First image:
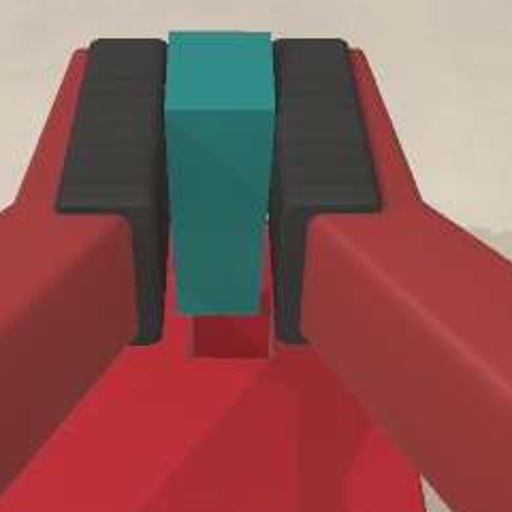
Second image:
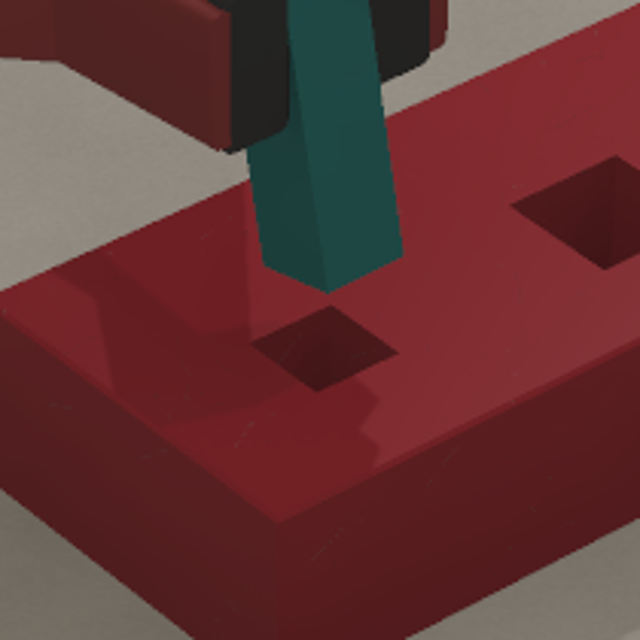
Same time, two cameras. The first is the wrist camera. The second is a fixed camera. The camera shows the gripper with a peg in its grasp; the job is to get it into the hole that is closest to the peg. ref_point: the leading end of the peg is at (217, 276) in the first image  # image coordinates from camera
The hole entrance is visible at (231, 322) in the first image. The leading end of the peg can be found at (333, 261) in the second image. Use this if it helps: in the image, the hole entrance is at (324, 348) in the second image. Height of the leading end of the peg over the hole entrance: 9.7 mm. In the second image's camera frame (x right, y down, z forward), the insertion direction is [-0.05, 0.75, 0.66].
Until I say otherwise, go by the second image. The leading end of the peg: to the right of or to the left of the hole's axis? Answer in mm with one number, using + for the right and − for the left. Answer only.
1.0
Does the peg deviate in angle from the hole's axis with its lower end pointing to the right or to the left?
Right
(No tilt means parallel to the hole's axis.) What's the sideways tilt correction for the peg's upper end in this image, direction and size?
Right, 8°
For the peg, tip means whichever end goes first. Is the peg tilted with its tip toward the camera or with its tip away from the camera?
It's tilted 8° with its tip toward the camera.
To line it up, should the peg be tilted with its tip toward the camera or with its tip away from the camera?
Tilt it 8° with its tip away from the camera.
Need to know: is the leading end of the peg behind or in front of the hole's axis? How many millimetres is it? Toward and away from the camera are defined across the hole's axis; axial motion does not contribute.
1.7 mm behind
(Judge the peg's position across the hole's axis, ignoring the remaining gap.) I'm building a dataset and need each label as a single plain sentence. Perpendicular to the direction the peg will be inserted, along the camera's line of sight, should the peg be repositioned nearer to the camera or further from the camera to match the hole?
It should be repositioned nearer to the camera.
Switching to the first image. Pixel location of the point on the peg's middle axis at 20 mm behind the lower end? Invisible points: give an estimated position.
(218, 183)
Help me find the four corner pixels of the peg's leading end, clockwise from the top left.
(178, 241), (256, 241), (259, 314), (175, 314)
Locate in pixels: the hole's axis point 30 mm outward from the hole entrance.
(233, 151)
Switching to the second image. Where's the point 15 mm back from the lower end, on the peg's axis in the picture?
(314, 128)
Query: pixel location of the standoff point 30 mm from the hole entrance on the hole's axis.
(324, 102)
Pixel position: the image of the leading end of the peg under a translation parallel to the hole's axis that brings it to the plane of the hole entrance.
(333, 338)
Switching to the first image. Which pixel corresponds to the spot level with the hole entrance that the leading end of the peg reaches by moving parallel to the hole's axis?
(217, 326)
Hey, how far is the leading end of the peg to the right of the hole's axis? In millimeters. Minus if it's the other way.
-1.8
